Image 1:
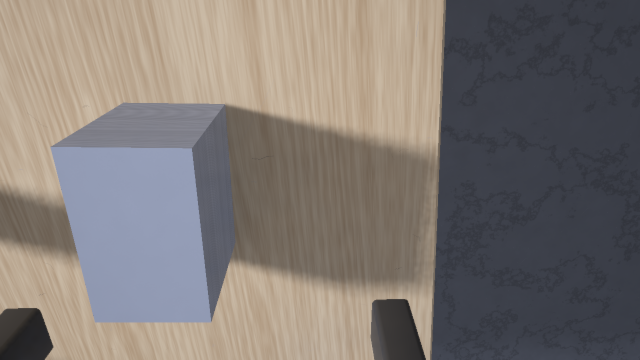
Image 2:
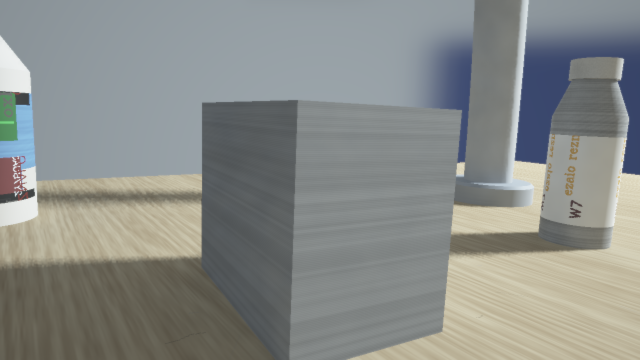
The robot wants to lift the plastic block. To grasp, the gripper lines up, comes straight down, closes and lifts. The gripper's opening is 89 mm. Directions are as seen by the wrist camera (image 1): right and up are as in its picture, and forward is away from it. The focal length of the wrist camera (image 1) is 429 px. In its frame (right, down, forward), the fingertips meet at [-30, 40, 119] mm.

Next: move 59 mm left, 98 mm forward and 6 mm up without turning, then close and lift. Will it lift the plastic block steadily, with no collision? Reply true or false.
false

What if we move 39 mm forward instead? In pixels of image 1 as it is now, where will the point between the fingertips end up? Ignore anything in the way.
[237, 288]

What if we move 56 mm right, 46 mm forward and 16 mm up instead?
[387, 241]

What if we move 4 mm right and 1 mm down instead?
[224, 327]

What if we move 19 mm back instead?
[189, 351]
